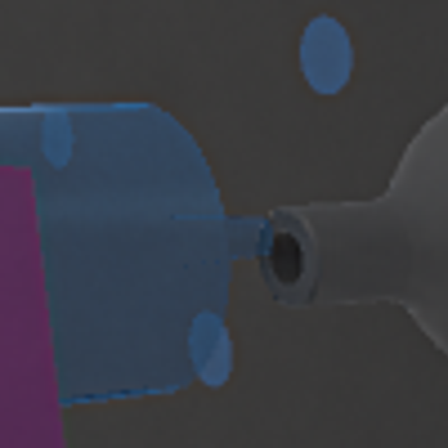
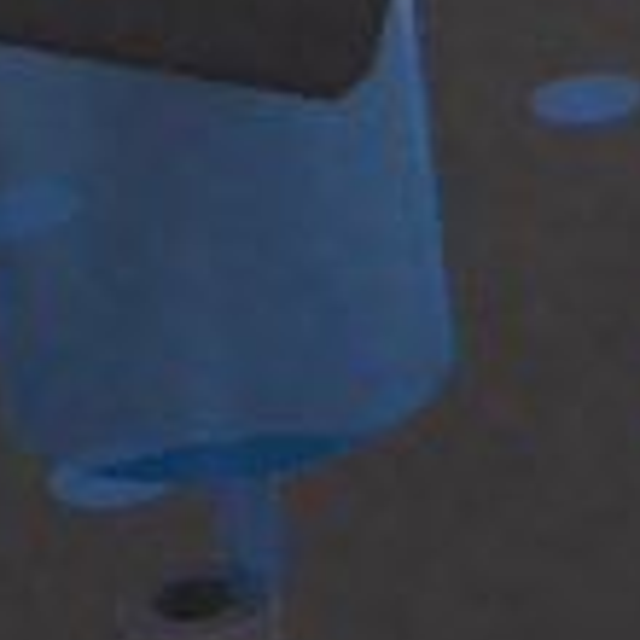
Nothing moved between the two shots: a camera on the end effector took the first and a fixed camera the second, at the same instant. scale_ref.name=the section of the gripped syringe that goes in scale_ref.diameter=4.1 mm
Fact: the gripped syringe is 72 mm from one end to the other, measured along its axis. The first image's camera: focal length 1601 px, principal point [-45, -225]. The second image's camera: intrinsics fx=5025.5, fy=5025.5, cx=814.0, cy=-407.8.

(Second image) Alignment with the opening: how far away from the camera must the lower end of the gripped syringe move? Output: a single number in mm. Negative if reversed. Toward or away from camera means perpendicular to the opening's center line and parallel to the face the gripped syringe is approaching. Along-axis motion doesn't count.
-1

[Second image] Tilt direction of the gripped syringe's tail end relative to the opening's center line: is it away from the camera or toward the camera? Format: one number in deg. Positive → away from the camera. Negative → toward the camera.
0
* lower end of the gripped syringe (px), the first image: [262, 235]
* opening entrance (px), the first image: [286, 257]
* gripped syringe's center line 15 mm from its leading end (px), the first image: [119, 246]
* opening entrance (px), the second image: [194, 599]
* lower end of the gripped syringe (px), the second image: [255, 579]
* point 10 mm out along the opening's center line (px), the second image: [172, 431]
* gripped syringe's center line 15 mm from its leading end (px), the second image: [222, 327]
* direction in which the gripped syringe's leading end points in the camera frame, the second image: [0.08, 0.94, 0.32]
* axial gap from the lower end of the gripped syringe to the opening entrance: 0 mm
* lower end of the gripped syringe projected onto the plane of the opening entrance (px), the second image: [255, 582]
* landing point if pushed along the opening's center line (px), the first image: [263, 235]
